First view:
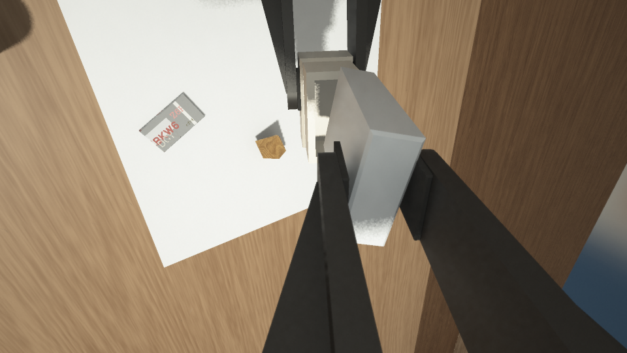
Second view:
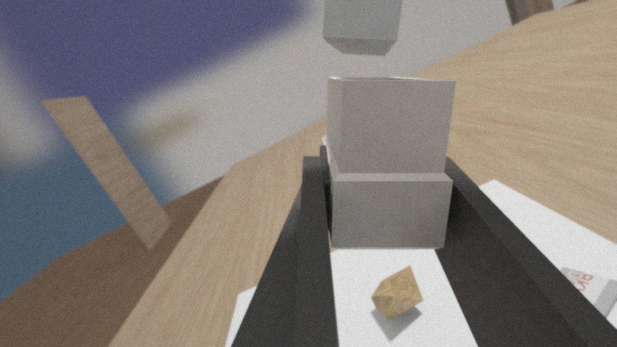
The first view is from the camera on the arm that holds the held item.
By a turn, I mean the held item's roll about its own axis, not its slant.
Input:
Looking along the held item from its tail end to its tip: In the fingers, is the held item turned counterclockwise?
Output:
no
